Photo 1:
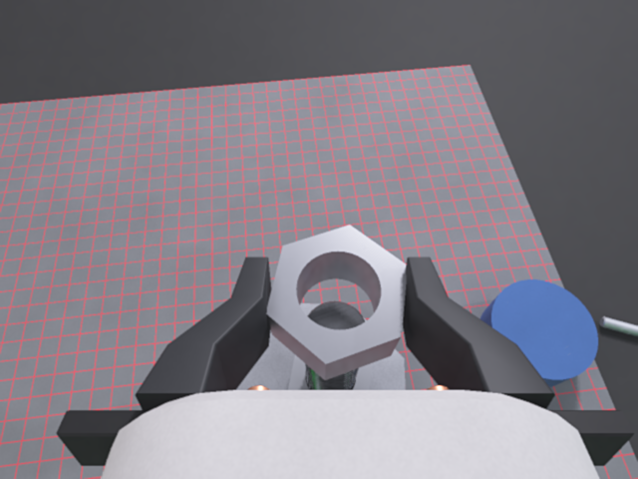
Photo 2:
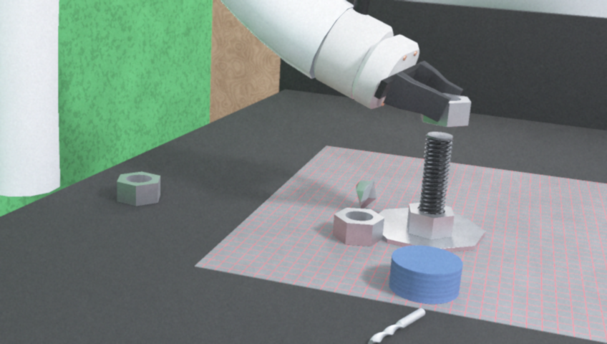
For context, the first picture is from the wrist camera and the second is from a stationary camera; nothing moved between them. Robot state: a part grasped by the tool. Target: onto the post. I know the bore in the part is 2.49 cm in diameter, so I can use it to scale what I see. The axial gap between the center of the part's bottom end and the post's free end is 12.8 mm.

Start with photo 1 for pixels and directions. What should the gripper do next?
Move the part 2 mm closer to the camera. Then guide it straight on.
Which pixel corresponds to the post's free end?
(335, 330)
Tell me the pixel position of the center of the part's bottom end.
(336, 313)
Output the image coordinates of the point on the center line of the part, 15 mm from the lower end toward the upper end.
(338, 295)
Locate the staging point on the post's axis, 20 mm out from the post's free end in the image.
(337, 310)
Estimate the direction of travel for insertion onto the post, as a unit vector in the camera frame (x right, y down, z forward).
[0.00, 0.49, 0.87]
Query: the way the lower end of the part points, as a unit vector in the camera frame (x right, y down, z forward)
[0.00, 0.49, 0.87]
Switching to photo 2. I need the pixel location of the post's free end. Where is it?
(440, 135)
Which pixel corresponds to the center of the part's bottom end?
(443, 121)
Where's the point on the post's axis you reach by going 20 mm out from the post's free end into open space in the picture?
(442, 112)
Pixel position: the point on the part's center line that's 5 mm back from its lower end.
(444, 115)
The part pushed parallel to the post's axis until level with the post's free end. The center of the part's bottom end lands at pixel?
(442, 135)
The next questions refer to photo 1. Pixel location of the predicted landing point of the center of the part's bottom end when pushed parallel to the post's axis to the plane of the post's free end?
(335, 325)
